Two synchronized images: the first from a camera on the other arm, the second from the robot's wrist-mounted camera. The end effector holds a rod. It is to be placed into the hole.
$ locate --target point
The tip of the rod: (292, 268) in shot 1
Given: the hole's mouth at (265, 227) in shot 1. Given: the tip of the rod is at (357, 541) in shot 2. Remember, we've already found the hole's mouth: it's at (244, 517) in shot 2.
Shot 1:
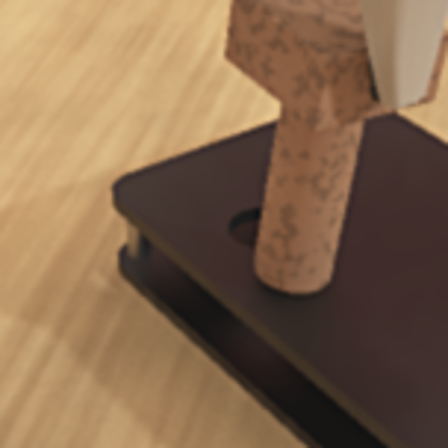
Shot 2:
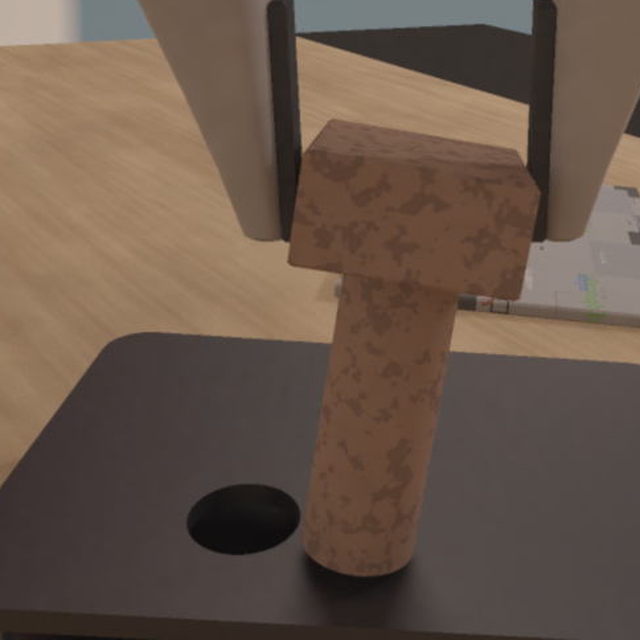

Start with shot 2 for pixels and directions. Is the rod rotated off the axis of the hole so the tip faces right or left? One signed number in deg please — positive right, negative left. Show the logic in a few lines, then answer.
Tip at (357, 541)
50 mm back along its center line: (423, 156)
If it were straight, that would be at (379, 162)
The difference has a component of 46.8 px right
At about 8.75 px/mm, that's 46.8 / 8.75 = 5.3 mm
Its tail end leans asin(5.3 / 50) = 6° that way, so its tip points left
Answer: -6
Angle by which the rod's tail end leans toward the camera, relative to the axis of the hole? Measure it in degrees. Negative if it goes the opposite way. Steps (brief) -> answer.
If it were straight, the rod would be seen about 52° from end-on
It's seen about 58° from end-on
Its tail end leans 58 - 52 = 6° away from the camera, so its tip points toward the camera
Answer: -6
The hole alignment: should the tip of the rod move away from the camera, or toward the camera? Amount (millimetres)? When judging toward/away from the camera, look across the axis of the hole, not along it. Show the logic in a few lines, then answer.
Shot 2: tip at (357, 541), hole at (244, 517)
Shot 1: tip at (292, 268), hole at (265, 227)
Let g be the gap along the axis, d the offset away from shot 2's camera, and s the offset to the right in shot 2
s ≈ 14.6 mm
In shot 2 it looks -3.7 mm out along the axis: 0.8 g + 0.6 d - 0.04 s = -3.7
In shot 1 it looks 4.9 mm across the axis (right is positive): 0.73 d + 0.68 s = 4.9
Solving: g = 1.3 mm, d = -6.9 mm
Answer: Away, 6.9 mm
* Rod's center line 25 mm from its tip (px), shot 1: (315, 150)
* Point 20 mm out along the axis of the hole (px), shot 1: (265, 135)
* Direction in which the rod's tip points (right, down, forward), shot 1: [-0.14, 0.76, 0.63]
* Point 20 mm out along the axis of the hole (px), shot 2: (246, 381)
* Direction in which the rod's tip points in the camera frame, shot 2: [-0.17, 0.97, 0.18]
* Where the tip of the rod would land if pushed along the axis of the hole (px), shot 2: (357, 549)
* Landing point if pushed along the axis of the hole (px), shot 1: (292, 273)
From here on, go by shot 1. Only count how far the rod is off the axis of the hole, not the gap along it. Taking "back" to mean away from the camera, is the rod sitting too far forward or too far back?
too far forward
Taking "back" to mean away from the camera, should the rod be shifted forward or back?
back
